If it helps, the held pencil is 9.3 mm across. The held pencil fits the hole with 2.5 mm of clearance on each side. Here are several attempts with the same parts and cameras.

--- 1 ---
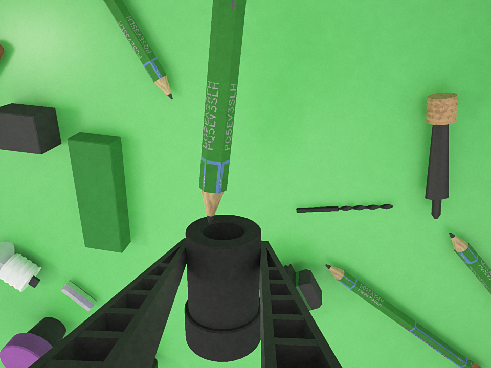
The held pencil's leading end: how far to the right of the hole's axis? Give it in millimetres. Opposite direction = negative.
-4.7

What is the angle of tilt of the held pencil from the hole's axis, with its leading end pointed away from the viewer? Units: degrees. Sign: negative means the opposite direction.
0.8

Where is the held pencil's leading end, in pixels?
x=209, y=223

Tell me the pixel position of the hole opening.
x=223, y=229

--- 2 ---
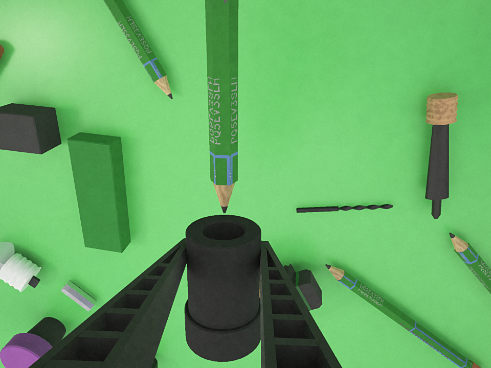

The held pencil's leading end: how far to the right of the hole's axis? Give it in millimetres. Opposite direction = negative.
0.3

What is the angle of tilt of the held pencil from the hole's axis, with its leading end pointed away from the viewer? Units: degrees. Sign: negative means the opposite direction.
5.6

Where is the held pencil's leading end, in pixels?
x=224, y=212

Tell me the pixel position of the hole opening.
x=223, y=229

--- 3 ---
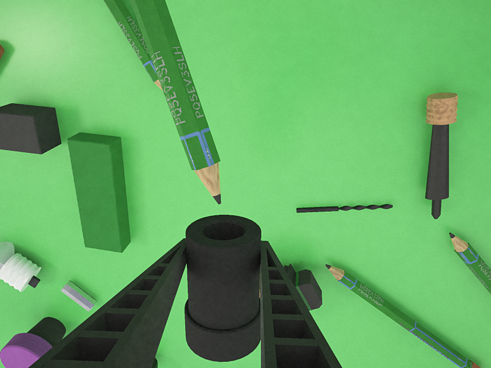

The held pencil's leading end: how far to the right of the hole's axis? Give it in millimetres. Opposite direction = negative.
-1.2

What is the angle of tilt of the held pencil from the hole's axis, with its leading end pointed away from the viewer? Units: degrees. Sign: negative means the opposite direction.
-7.8

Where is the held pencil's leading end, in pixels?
x=219, y=203

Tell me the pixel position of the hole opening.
x=223, y=229

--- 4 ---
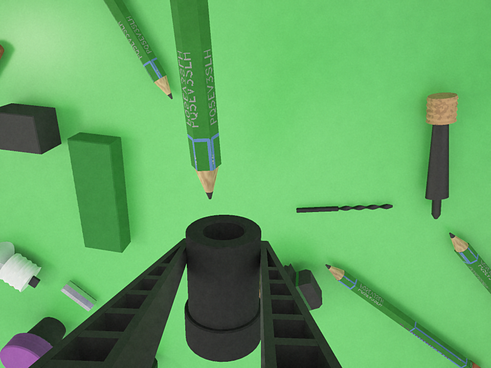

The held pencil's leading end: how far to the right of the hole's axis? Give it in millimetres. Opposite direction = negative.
-4.4

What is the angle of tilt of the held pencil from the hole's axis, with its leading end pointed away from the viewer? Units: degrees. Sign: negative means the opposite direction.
11.8

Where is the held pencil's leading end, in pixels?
x=210, y=198

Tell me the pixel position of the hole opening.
x=223, y=229

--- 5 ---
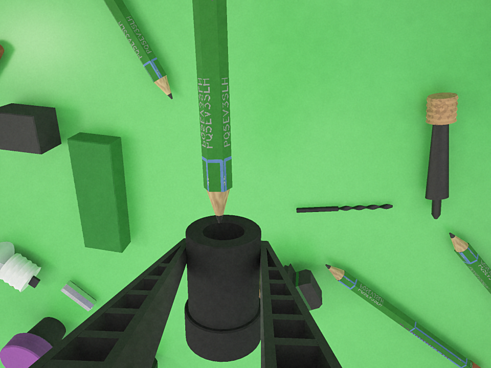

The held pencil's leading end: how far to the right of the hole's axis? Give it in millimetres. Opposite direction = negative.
-1.3

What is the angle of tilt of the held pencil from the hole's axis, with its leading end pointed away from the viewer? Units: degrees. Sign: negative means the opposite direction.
1.0

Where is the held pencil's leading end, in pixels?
x=219, y=222

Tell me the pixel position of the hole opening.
x=223, y=229

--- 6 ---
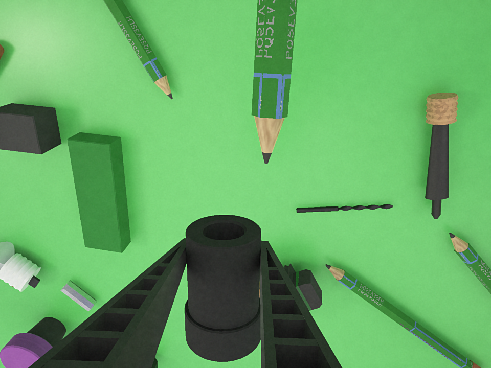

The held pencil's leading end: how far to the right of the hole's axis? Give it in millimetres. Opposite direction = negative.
12.5

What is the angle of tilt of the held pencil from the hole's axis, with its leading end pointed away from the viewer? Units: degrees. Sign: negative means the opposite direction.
-0.4

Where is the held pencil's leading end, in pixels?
x=266, y=163

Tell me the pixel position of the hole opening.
x=223, y=229

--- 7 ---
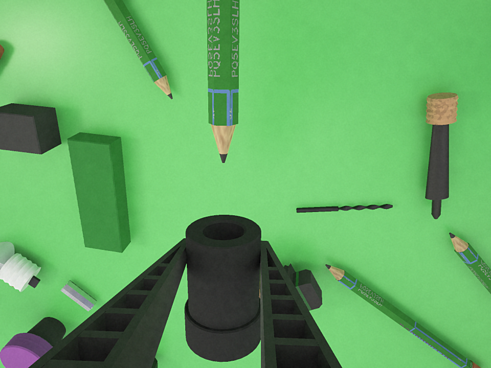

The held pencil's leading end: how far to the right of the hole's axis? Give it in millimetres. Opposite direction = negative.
0.0

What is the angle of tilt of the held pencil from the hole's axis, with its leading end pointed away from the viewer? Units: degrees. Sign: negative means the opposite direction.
0.0

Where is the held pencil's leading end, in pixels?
x=223, y=162

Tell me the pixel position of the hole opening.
x=223, y=229

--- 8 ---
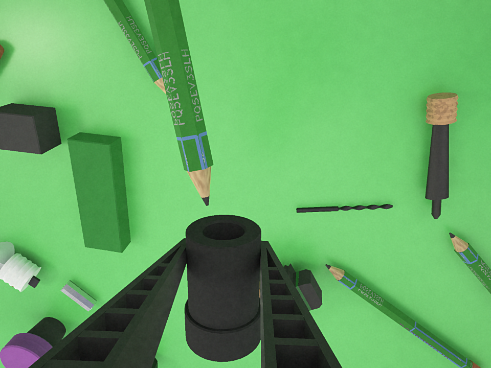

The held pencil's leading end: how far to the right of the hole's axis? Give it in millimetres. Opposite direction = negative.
-5.3

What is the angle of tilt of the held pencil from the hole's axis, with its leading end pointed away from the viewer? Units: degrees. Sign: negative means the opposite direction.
-3.9

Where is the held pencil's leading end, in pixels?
x=207, y=205

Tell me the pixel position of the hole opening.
x=223, y=229
